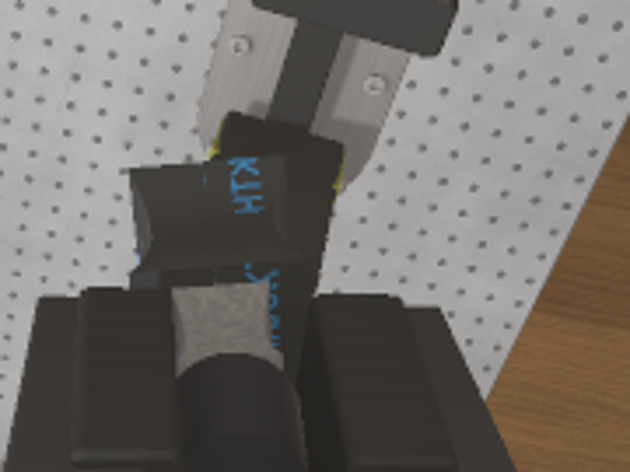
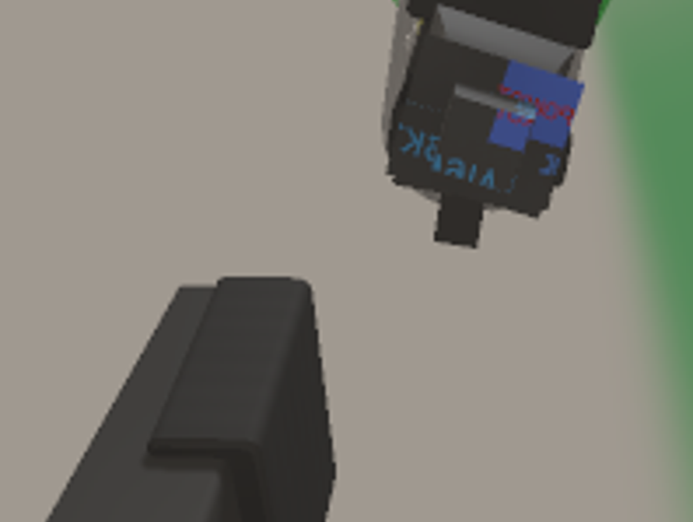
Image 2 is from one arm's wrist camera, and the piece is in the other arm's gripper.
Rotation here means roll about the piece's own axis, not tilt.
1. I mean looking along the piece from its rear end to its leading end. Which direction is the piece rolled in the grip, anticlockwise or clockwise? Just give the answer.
anticlockwise
